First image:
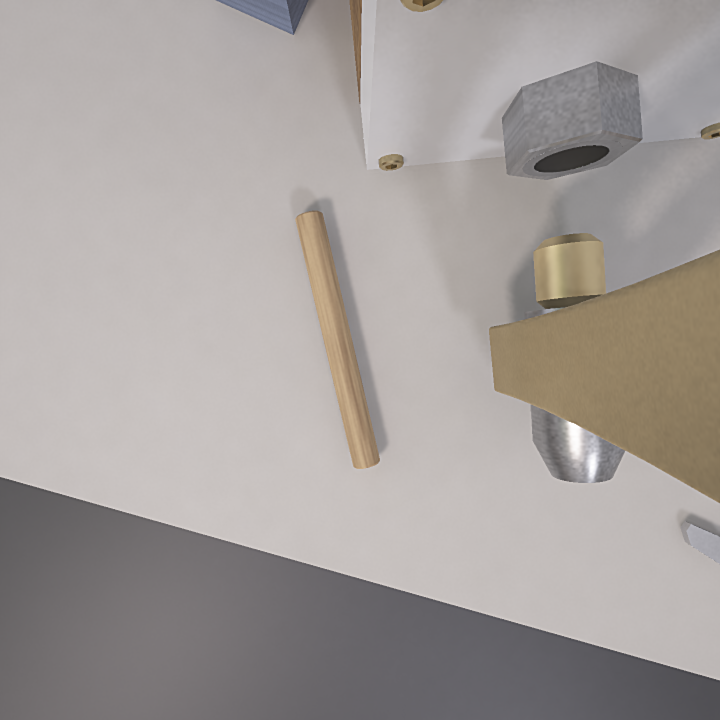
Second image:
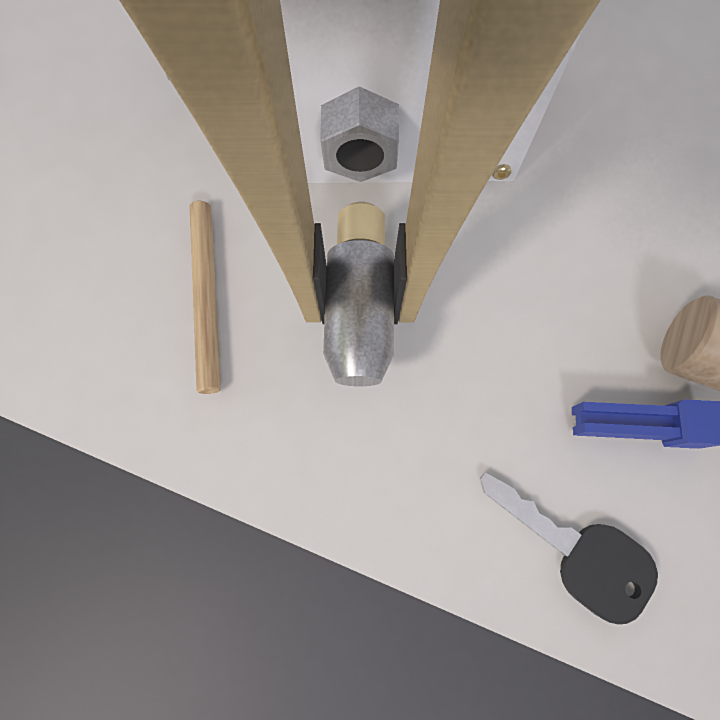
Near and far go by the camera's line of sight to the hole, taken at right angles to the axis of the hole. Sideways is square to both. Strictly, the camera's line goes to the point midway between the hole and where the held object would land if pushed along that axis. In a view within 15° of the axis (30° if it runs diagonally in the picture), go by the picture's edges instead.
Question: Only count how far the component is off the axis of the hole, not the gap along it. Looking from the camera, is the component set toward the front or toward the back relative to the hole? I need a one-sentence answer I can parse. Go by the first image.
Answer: It is set toward the back.
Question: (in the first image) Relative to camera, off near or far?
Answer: Far
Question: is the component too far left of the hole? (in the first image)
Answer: yes
